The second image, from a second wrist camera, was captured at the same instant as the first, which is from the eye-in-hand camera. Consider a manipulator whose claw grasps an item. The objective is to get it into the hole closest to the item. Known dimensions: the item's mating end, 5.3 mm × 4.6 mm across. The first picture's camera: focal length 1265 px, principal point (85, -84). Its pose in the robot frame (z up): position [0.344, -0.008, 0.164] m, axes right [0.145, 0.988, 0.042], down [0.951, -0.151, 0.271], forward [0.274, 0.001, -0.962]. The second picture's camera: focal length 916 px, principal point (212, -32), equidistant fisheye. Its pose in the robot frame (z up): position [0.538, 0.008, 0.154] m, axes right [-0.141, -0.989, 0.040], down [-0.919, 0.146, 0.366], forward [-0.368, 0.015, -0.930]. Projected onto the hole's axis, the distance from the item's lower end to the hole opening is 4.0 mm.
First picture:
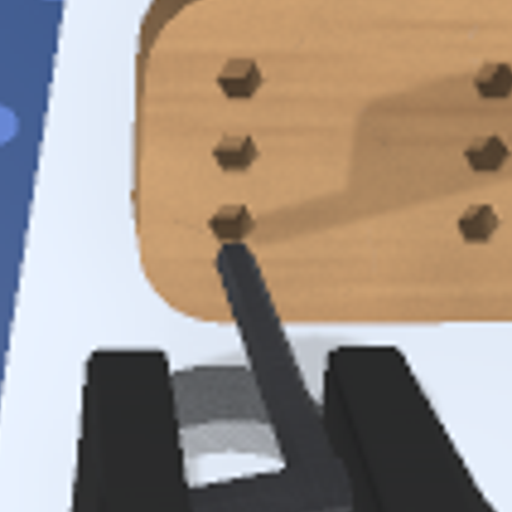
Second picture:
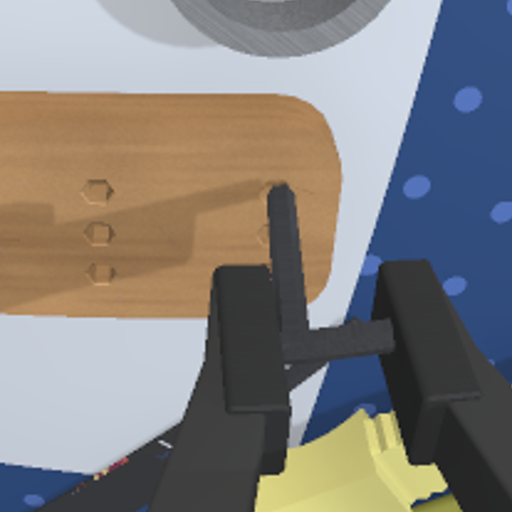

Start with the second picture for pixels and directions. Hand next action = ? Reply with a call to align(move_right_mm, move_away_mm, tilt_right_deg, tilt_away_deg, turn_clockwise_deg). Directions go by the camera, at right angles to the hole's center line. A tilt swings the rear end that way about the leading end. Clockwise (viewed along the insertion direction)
align(-0.9, 2.4, 3, 3, 10)
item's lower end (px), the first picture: (233, 256)
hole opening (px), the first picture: (232, 223)
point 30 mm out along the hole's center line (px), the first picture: (273, 358)
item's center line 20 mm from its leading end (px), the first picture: (269, 351)
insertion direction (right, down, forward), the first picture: [-0.04, -0.27, 0.96]
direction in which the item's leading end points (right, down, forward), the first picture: [-0.10, -0.30, 0.95]
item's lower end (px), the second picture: (280, 194)
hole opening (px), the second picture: (275, 193)
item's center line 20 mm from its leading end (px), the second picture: (286, 259)
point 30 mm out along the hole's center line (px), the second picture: (293, 296)
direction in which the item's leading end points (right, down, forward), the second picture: [0.02, -0.33, 0.94]
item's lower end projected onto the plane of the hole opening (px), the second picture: (278, 182)
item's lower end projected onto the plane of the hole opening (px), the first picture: (228, 240)

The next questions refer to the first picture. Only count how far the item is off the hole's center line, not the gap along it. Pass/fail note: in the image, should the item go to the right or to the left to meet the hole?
To the right
